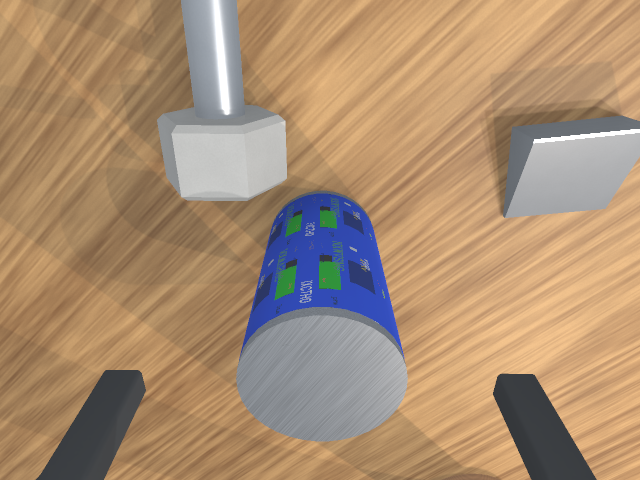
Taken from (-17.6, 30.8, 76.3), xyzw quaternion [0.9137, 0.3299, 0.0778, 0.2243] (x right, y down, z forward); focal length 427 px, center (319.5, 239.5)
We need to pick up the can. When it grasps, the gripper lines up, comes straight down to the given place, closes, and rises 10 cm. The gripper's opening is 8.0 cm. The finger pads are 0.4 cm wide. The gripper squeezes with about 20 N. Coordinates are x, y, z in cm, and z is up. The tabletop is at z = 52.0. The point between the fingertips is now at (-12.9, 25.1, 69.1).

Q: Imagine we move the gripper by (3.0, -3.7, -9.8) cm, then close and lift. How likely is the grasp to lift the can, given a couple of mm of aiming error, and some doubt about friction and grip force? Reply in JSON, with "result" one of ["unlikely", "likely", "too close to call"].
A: {"result": "likely"}

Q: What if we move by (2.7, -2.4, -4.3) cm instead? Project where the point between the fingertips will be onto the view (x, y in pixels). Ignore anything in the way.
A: (334, 363)

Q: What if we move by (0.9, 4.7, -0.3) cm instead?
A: (502, 262)
